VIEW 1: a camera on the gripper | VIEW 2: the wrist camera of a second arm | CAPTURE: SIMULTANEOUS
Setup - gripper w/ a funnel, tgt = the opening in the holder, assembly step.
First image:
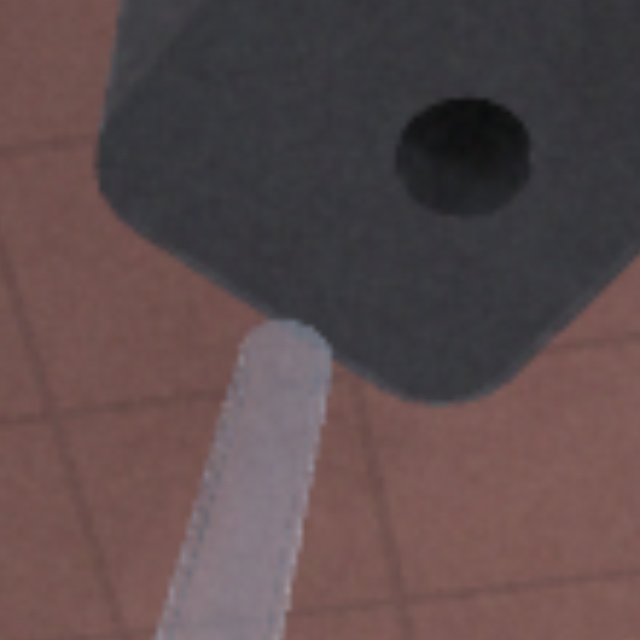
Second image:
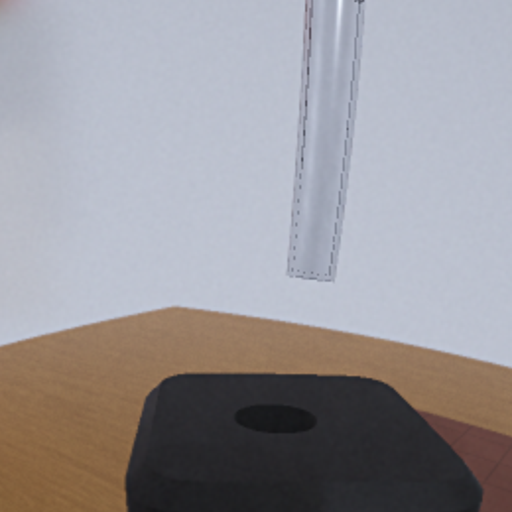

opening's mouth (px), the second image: x=275, y=417
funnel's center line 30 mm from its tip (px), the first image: x=220, y=634
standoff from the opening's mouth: 15.9 mm
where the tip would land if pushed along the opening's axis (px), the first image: x=295, y=233
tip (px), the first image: x=287, y=357
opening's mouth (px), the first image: x=464, y=158
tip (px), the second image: x=310, y=278
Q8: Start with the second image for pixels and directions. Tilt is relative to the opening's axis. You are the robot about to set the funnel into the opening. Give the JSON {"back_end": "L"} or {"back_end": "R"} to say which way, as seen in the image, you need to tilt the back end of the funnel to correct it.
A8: {"back_end": "L"}
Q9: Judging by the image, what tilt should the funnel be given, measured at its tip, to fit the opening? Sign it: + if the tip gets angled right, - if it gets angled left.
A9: 4°
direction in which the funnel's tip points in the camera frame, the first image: [0.14, -0.71, 0.69]
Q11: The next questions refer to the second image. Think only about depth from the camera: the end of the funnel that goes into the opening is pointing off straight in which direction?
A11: Toward the camera
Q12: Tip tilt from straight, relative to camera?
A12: 5° toward the camera.
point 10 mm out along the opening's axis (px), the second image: x=279, y=338
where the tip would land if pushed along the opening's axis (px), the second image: x=304, y=386
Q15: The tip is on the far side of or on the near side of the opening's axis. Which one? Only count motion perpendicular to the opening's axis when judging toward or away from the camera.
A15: far side
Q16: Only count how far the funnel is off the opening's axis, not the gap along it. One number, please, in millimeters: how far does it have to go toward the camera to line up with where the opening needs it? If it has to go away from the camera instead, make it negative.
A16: +14.1 mm
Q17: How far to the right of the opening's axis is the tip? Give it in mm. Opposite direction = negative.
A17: 3.6
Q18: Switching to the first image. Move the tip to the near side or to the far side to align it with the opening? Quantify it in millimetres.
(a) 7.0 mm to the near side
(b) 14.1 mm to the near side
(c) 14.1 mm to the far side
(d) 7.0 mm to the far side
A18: a
